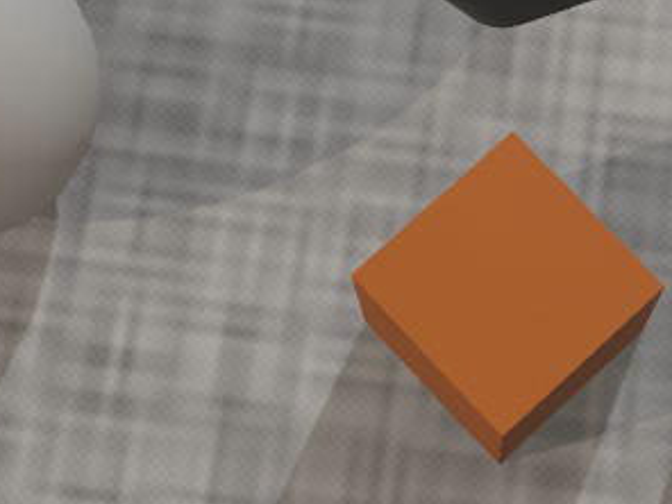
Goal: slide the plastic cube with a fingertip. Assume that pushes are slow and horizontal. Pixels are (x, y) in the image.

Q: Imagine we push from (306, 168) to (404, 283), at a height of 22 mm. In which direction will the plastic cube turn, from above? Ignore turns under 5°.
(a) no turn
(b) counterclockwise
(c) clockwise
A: b
